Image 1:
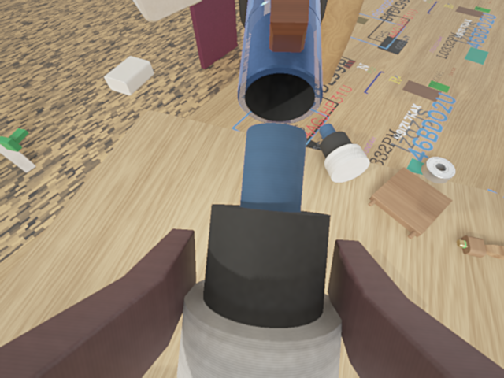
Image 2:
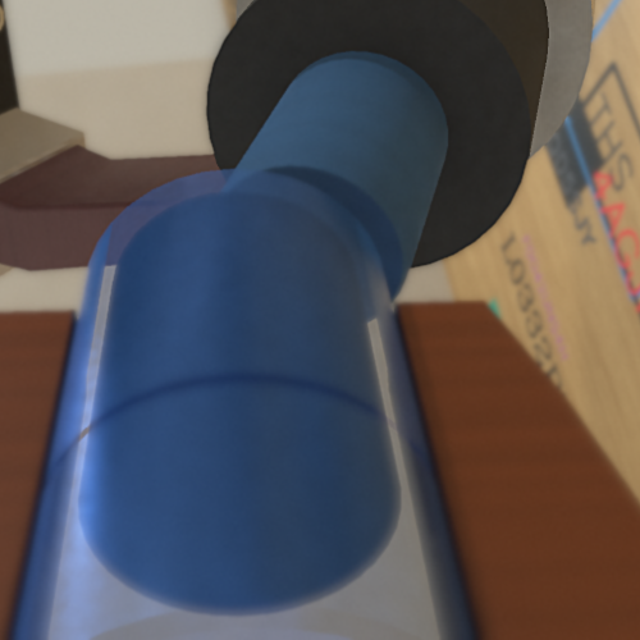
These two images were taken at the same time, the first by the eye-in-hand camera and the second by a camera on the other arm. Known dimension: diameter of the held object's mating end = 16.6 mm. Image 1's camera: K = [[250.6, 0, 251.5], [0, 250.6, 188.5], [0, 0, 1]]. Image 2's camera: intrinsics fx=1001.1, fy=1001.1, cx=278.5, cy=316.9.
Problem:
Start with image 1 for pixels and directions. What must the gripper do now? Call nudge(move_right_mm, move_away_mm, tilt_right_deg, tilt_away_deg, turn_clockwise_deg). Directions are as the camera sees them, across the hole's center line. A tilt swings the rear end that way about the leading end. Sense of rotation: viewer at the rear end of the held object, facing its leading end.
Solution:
nudge(0.4, -5.6, 2, -19, 0)
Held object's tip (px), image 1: (276,131)
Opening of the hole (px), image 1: (279,100)
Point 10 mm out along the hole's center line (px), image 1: (277,132)
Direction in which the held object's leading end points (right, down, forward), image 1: [0.09, -1.00, 0.03]
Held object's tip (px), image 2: (305,254)
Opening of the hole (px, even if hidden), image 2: (236,300)
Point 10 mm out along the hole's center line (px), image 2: (234,231)
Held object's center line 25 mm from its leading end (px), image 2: (369,118)
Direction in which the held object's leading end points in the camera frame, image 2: [-0.27, 0.59, -0.76]
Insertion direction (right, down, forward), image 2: [0.05, 0.59, -0.81]
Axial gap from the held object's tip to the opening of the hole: 6.0 mm
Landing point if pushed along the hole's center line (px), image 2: (310,296)
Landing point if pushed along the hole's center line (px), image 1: (277,113)

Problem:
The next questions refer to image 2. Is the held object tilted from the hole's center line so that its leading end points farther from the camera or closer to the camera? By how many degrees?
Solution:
1° farther
